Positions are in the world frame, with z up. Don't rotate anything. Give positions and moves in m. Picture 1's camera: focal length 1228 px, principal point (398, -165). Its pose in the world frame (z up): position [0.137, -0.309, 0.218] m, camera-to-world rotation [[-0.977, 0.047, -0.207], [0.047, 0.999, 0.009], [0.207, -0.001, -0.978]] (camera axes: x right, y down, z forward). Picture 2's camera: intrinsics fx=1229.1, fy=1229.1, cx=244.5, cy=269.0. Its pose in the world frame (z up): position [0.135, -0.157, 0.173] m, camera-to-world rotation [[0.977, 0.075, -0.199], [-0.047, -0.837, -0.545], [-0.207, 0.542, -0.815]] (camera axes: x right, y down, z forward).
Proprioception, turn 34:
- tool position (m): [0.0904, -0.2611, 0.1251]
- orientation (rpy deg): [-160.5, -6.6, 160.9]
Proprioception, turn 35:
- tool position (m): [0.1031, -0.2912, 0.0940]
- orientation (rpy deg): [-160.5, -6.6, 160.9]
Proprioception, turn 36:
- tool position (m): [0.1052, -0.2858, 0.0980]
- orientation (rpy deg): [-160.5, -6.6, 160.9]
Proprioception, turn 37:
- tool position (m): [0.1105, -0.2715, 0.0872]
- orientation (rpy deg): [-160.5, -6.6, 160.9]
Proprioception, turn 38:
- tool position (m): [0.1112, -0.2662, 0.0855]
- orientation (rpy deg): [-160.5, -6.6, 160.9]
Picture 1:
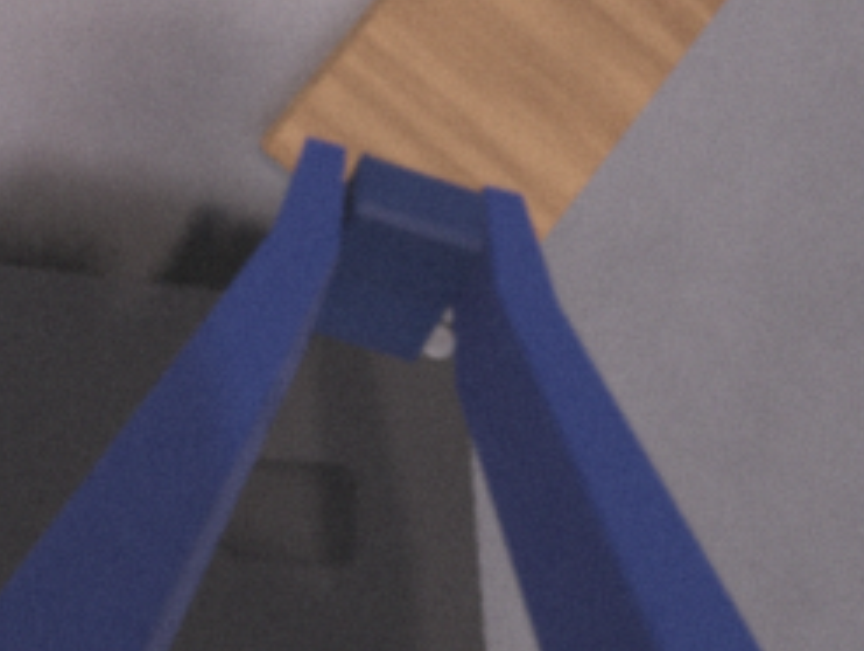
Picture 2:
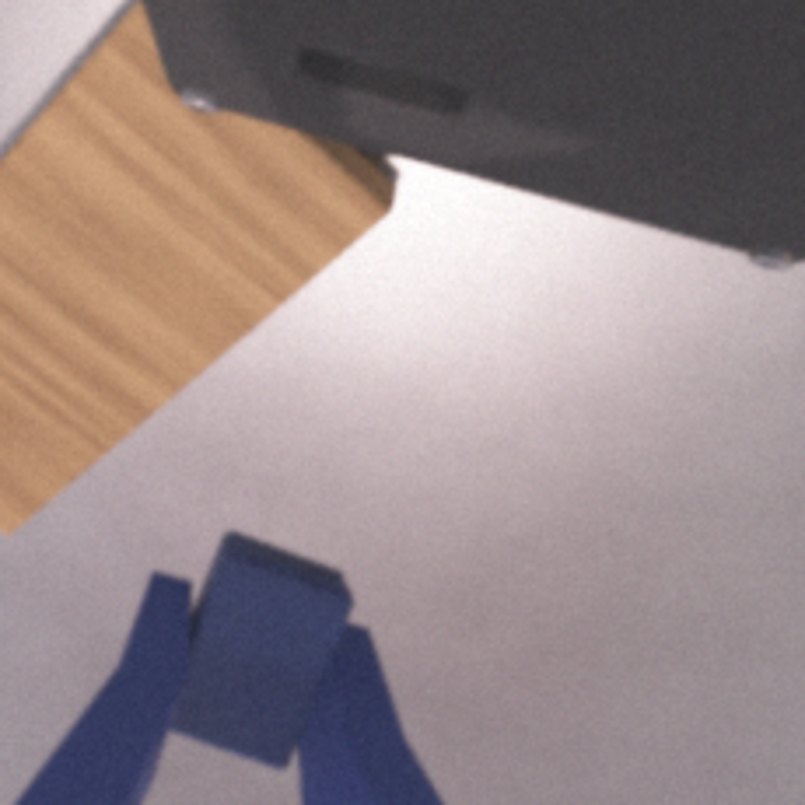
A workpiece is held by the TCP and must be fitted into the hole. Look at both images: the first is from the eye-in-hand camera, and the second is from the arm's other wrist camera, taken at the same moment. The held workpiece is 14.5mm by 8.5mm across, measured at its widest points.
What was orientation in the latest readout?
[-160.5, -6.6, 160.9]
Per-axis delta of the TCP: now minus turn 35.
[0.0081, 0.0250, -0.0085]
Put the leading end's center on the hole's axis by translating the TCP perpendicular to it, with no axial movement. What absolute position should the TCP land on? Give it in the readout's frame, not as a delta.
[0.1068, -0.2647, 0.0859]
